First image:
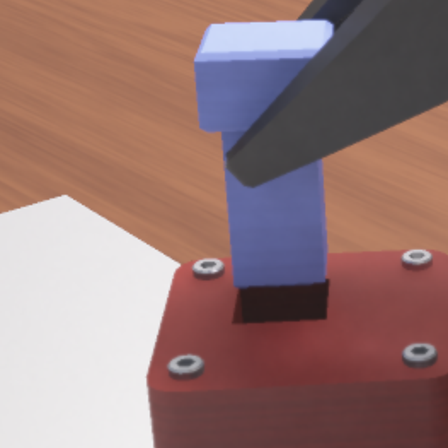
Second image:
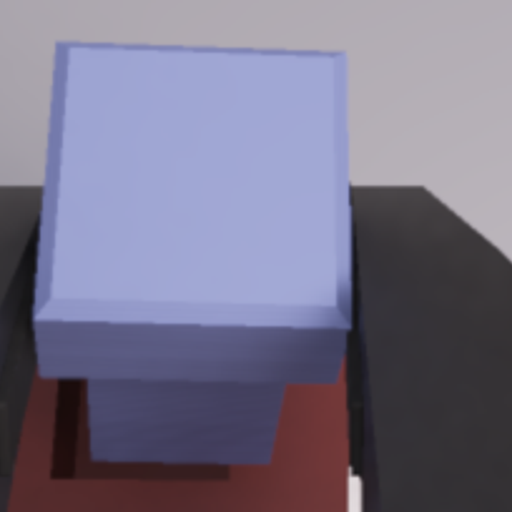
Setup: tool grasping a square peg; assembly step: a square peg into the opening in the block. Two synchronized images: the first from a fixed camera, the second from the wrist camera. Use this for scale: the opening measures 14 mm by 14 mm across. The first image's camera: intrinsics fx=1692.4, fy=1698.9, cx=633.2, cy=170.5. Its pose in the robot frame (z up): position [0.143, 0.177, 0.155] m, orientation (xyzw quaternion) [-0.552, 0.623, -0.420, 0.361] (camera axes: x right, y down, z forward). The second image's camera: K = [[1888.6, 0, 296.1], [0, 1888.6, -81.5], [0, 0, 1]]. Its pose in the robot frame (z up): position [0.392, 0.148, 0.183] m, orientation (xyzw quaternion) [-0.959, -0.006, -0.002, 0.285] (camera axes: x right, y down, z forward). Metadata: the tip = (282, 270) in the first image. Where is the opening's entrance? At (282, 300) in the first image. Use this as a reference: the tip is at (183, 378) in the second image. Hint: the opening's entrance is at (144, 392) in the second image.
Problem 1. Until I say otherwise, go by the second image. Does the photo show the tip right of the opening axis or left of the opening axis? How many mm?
Right, 3.2 mm
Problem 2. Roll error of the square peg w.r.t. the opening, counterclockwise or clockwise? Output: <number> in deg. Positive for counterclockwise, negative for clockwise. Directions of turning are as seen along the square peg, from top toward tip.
1
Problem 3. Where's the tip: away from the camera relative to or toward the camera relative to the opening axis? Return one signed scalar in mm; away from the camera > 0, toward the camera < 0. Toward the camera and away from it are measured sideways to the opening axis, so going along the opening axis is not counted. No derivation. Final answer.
-0.7
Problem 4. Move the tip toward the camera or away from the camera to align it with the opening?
Away
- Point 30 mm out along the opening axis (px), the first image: (268, 117)
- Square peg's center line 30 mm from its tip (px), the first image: (268, 82)
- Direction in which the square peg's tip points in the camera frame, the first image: [0.00, 0.95, 0.32]
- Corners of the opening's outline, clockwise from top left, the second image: (64, 308), (234, 310), (229, 481), (49, 478)
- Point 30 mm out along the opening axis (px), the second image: (117, 241)
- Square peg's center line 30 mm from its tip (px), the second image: (194, 220)
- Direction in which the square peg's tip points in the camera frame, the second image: [-0.07, 0.55, 0.83]
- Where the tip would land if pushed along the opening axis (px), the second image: (185, 394)
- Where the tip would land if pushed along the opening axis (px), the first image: (283, 291)
